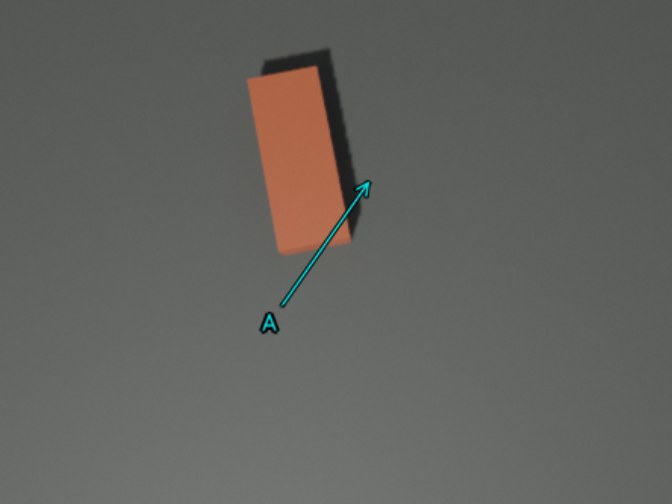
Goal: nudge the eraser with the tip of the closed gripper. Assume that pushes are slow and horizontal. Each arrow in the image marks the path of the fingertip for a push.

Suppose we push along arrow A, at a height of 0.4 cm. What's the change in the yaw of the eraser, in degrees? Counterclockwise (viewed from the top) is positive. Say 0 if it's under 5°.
38
